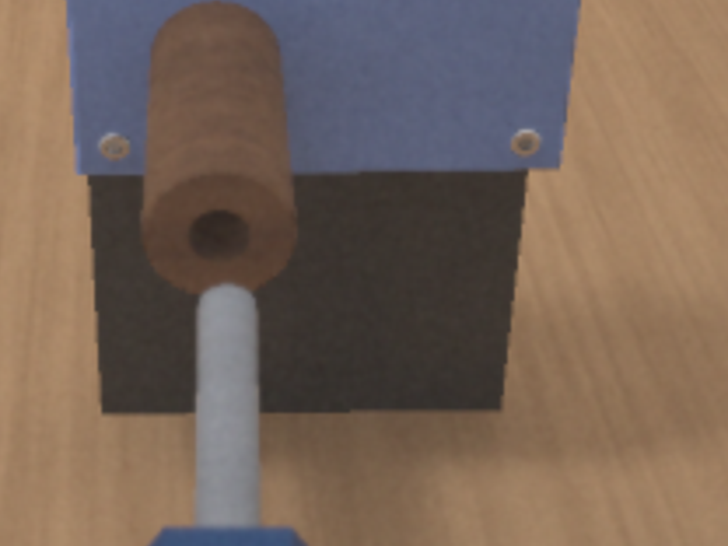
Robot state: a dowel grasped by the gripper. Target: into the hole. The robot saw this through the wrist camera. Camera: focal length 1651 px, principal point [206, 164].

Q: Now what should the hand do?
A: Tilt the dowel's rear end 5° nearer to the camera, pivoting on its leading end. Shift the dowel 0.7 mm to the left and 3.9 mm further from the camera. Then slide it straight in.
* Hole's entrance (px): [219, 236]
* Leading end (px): [227, 307]
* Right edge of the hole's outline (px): [250, 235]
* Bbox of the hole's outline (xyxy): [188, 210, 250, 261]
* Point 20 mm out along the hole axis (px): [221, 350]
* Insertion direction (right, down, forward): [-0.01, -0.53, 0.85]
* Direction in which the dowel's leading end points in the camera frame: [0.01, -0.61, 0.79]
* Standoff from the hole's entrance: 18.0 mm
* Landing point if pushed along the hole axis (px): [224, 206]
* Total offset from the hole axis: 3.9 mm
